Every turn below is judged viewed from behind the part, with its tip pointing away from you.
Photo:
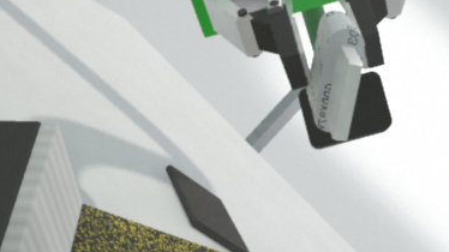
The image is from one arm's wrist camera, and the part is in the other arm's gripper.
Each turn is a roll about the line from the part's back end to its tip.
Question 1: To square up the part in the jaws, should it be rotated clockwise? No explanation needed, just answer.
yes
